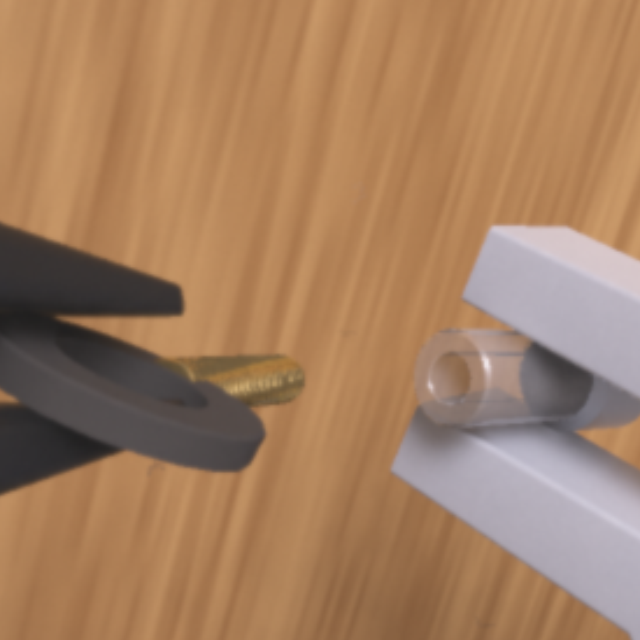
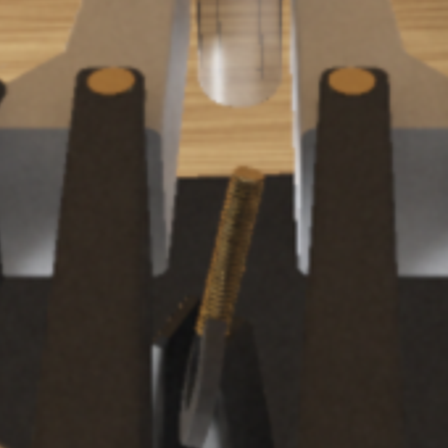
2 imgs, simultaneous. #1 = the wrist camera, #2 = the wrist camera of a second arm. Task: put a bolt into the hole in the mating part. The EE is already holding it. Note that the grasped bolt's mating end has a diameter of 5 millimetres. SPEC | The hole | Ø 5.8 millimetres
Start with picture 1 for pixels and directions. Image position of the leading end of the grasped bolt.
[281, 379]
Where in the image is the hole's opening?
[449, 378]
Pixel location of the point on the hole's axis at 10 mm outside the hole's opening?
[384, 379]
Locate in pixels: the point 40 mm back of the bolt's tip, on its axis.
[81, 393]
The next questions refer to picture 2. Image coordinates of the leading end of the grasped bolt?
[248, 173]
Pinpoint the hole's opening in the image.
[240, 79]
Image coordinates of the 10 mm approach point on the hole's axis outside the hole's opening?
[241, 130]
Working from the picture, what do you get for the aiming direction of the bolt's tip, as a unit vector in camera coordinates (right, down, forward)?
[0.21, -0.96, -0.20]
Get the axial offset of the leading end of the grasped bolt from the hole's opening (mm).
21.5 mm
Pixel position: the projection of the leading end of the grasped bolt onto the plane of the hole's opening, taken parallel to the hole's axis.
[247, 67]
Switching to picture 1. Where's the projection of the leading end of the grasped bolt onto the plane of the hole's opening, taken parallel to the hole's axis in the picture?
[431, 376]
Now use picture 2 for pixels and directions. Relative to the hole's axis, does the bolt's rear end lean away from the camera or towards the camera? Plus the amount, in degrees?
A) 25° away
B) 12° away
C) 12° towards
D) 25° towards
D
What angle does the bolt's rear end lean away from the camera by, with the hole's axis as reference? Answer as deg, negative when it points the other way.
-25
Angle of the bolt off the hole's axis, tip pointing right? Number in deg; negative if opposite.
13
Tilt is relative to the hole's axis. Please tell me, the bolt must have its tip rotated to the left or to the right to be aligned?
To the left.
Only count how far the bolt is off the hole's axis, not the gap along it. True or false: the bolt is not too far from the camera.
False
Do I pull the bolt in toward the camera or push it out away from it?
Pull it in toward the camera, 2.3 mm.
